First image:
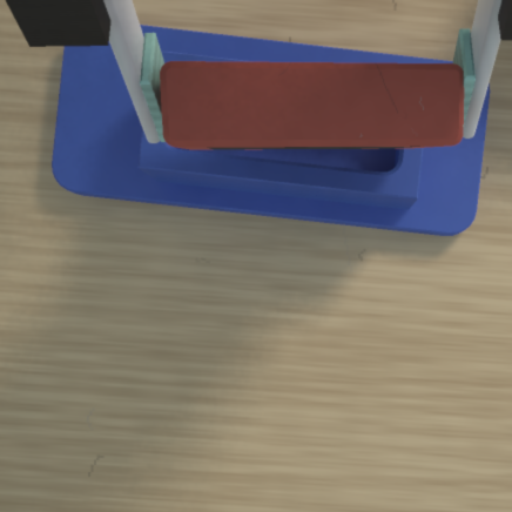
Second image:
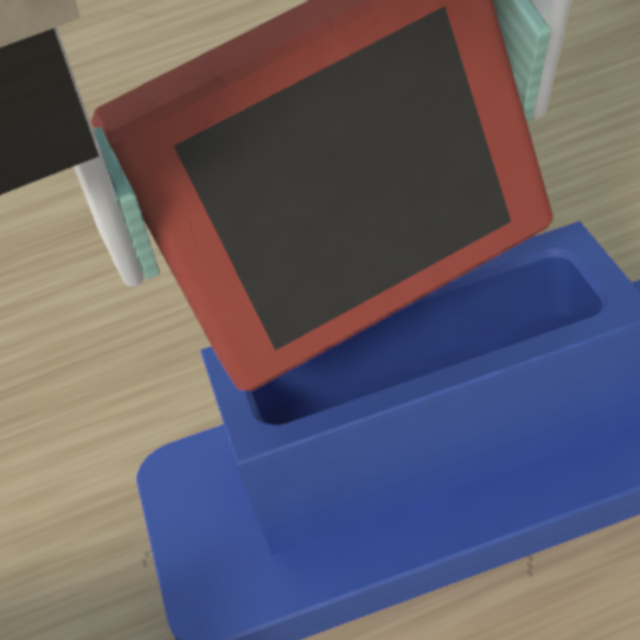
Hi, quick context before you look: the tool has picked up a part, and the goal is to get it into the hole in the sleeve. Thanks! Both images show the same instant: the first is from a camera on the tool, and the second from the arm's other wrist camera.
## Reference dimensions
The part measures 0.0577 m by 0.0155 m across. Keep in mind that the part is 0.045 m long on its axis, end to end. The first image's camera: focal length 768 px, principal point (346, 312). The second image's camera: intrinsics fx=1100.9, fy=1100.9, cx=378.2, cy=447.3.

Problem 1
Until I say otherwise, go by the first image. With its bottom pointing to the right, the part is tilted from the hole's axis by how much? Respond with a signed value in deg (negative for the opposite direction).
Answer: -6

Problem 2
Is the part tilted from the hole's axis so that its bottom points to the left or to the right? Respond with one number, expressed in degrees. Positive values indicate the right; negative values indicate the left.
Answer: -6

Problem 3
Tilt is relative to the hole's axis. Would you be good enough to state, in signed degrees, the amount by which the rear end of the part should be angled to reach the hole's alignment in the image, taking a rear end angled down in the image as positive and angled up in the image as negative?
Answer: -11°

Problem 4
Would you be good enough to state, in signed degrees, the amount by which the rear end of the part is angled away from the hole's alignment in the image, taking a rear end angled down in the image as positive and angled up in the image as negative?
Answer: +11°

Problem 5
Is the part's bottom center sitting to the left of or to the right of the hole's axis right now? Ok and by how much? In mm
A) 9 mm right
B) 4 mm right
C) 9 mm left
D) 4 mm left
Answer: B

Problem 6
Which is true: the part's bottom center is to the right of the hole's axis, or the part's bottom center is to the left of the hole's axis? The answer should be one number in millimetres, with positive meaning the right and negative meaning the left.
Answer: 4

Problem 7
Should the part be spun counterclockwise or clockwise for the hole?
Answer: Clockwise

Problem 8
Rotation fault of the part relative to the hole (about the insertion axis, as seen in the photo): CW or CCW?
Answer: CCW
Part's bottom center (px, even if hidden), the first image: (300, 116)
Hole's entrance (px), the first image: (284, 124)
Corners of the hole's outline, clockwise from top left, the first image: (171, 75), (405, 102), (397, 173), (163, 146)
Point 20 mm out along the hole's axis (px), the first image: (279, 104)
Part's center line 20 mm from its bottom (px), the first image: (306, 112)
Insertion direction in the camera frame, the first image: [-0.02, -0.01, 1.00]
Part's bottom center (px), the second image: (386, 293)
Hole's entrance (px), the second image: (421, 332)
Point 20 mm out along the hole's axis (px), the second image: (403, 236)
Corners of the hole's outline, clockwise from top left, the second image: (239, 357), (563, 247), (609, 306), (263, 426)
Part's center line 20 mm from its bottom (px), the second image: (343, 186)
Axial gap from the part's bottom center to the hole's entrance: 10 mm
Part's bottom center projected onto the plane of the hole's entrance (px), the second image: (396, 340)
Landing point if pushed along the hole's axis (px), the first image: (301, 126)
